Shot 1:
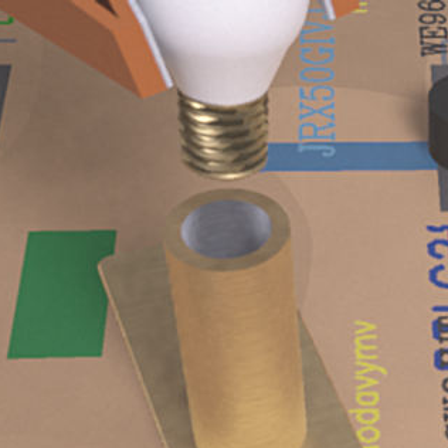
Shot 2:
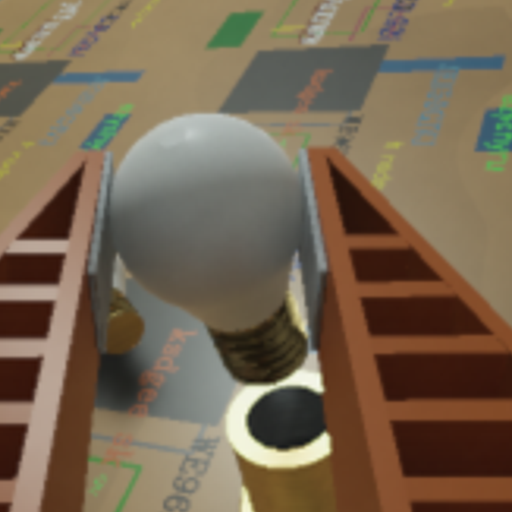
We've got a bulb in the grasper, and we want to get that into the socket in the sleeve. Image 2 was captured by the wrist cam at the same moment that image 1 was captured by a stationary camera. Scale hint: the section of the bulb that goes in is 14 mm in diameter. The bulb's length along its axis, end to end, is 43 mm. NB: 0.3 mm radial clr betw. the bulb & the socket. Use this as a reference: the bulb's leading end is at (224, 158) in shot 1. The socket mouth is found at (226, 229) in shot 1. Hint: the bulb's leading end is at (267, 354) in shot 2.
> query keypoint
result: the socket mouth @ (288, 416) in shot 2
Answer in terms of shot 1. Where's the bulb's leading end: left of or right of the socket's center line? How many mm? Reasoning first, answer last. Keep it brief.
Bottom at (224, 158), socket at (226, 229)
Gap along the axis ≈ 14.7 mm
Pushed straight in, it lands at (232, 227)
Its miss has a component of 5.6 px right
Scale that way ≈ 6.18 px/mm
Offset = 5.6 / 6.18 = 0.9 mm
Answer: 0.9 mm right

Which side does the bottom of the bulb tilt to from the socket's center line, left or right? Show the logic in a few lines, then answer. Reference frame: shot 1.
Bottom at (224, 158)
20 mm back along its center line: (222, 46)
If it were straight, that would be at (212, 55)
The difference has a component of 10.8 px right
At about 6.77 px/mm, that's 10.8 / 6.77 = 1.6 mm
Its top leans asin(1.6 / 20) = 5° that way, so its bottom points left
Answer: Left

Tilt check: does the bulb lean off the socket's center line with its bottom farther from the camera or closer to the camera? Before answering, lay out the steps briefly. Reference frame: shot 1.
If it were straight, the bulb would be seen about 51° from end-on
It's seen about 58° from end-on
Its top leans 58 - 51 = 7° farther from the camera, so its bottom points closer to the camera
Answer: Closer
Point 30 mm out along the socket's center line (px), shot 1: (209, 82)
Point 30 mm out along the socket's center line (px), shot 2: (255, 277)
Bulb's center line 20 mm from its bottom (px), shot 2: (228, 265)
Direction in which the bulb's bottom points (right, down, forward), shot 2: [0.34, 0.66, 0.67]
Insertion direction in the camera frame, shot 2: [0.23, 0.75, 0.62]
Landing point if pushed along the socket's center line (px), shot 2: (282, 417)
